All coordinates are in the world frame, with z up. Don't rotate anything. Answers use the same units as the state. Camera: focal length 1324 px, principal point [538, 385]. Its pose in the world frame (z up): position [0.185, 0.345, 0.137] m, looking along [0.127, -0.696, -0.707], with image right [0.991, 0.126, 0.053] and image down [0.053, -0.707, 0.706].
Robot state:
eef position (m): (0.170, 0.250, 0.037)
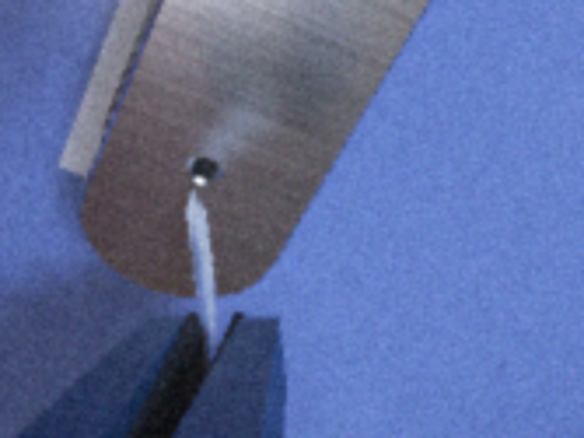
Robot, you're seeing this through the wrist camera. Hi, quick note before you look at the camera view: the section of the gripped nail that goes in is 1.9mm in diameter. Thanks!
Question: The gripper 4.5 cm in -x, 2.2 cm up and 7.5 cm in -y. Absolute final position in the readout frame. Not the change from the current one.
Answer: (0.125, 0.175, 0.059)
